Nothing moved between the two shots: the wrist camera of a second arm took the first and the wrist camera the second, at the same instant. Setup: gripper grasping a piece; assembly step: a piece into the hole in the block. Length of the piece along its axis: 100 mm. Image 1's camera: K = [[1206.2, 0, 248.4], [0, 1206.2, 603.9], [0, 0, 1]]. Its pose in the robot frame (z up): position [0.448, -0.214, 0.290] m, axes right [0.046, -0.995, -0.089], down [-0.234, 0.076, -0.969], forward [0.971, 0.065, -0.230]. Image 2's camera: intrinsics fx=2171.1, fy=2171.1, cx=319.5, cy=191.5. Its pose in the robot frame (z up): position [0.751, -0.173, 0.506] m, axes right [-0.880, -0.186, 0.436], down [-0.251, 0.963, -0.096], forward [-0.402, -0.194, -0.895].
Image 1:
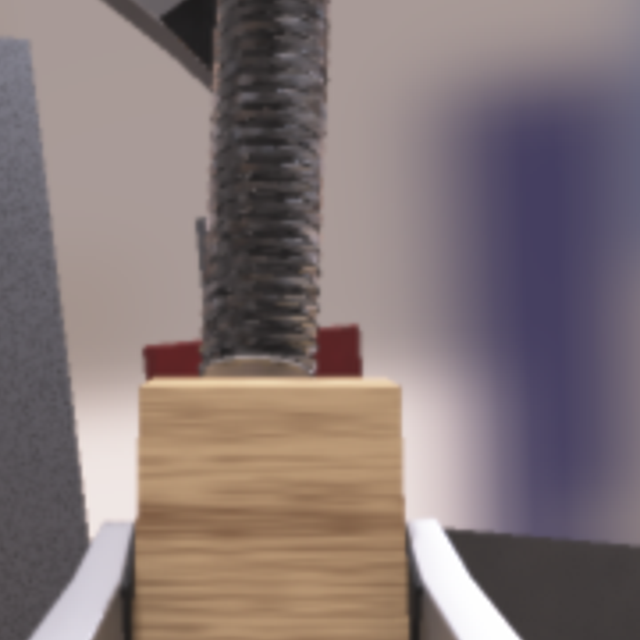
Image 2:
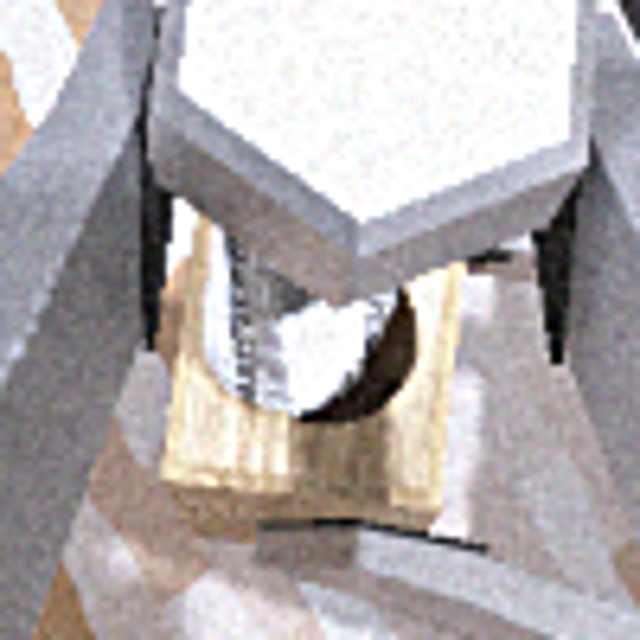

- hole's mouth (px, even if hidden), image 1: (265,411)
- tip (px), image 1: (257,382)
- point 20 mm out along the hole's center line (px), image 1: (265,296)
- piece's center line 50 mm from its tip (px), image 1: (269,103)
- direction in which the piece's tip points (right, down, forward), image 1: [-0.04, 0.99, -0.16]
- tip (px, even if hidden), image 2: (289,330)
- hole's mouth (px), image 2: (329,335)
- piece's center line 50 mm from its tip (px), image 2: (325,208)
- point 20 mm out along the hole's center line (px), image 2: (332,300)
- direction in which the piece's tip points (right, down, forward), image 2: [-0.08, 0.29, 0.95]
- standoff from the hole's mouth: 6.9 mm
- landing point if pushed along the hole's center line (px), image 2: (289,341)
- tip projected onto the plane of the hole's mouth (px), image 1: (257,422)

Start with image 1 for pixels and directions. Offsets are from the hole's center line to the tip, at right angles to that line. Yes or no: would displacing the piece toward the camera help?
Yes

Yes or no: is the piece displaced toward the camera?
No

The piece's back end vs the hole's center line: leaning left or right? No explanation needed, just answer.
right

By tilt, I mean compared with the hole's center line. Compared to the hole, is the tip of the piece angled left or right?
Left.

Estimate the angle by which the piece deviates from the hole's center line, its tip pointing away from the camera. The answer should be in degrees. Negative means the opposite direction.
3.9

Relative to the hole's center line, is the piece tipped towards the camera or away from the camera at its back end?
towards

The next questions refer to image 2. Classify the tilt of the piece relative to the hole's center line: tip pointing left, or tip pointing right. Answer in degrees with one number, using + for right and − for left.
-4.2
